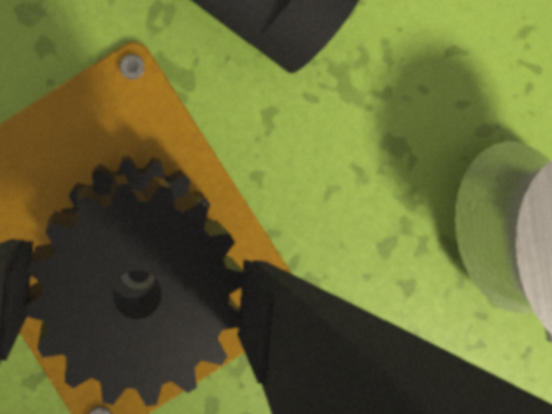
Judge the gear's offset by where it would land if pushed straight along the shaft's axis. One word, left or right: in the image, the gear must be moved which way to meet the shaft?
right
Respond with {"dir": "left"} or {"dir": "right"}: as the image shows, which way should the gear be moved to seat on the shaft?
{"dir": "right"}
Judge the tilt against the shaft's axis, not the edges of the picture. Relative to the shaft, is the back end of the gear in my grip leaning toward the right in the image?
Yes
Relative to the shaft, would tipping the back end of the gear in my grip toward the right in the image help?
No
